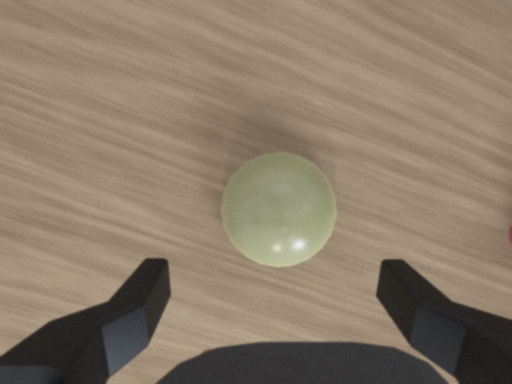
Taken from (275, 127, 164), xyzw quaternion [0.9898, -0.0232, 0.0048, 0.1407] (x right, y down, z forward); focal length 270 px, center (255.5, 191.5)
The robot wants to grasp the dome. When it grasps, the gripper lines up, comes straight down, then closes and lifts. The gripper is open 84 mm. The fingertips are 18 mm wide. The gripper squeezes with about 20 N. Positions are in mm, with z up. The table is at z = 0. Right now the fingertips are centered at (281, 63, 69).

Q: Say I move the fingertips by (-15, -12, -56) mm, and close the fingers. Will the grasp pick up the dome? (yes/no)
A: no
